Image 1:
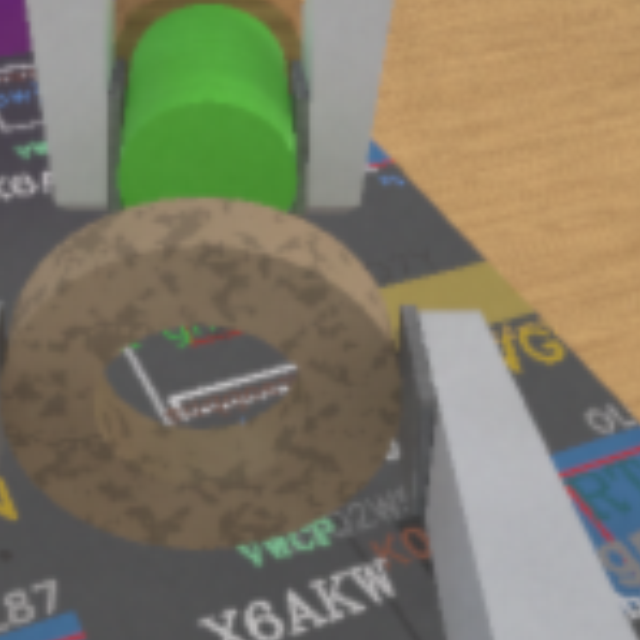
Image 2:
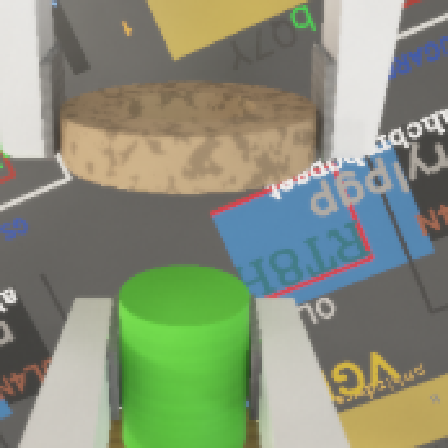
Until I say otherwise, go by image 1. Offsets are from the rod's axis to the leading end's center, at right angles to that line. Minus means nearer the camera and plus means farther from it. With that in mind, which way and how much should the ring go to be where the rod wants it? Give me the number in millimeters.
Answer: -9.9 mm

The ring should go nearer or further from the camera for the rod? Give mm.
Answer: Nearer, 9.9 mm.

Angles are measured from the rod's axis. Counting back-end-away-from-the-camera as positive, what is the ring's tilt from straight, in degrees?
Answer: 2 degrees

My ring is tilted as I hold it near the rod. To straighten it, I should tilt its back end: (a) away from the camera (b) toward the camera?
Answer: b

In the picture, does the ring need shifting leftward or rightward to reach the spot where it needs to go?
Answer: It needs shifting rightward.

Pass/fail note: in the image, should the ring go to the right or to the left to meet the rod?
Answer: To the right
